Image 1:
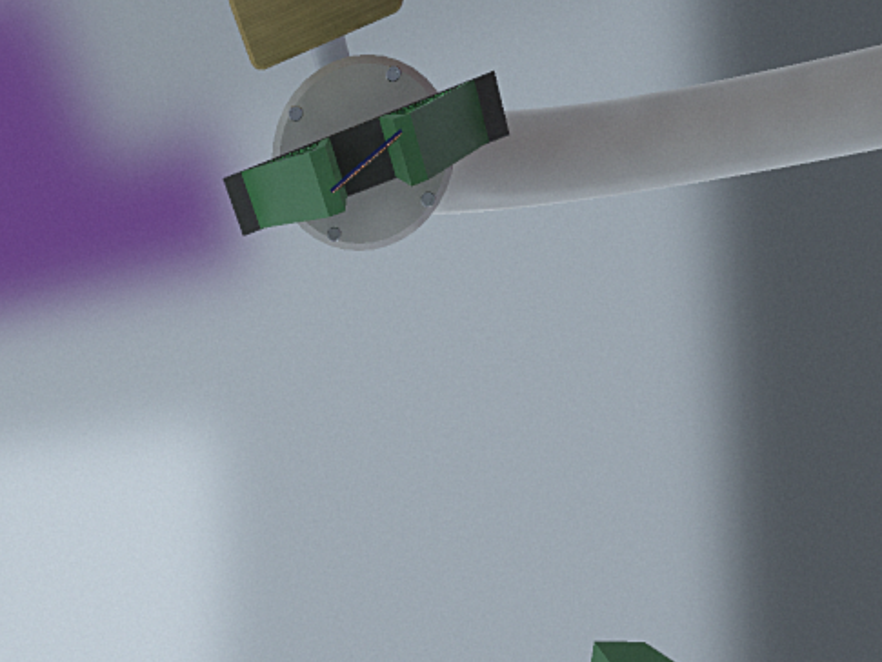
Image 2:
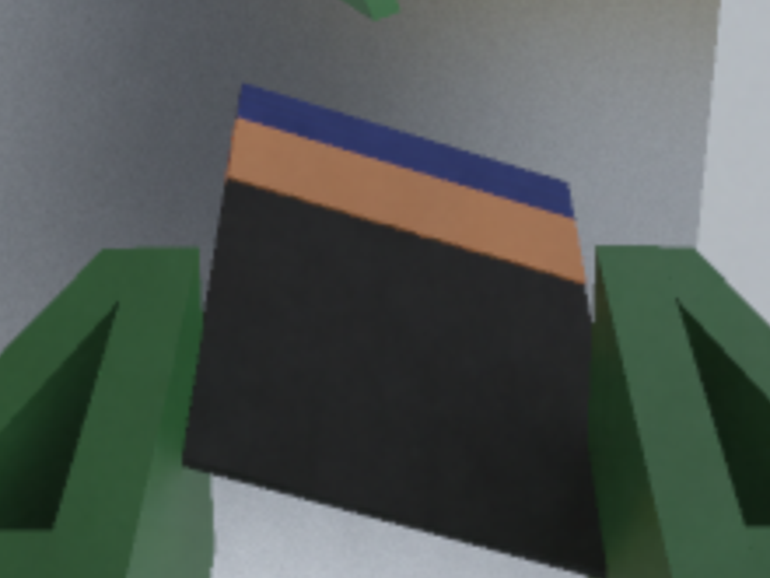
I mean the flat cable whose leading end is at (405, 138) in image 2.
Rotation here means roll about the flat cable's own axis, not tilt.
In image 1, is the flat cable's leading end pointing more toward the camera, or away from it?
Toward
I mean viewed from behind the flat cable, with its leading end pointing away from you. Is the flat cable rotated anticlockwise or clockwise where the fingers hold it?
Clockwise
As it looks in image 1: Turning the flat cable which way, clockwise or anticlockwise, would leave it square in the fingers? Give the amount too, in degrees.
19.8° clockwise
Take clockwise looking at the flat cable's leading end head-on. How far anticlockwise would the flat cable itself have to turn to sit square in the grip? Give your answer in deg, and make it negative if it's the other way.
-19.8
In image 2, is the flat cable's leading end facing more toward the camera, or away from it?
Away
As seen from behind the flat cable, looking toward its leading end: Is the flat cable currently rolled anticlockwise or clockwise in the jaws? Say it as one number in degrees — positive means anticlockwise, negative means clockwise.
-19.8
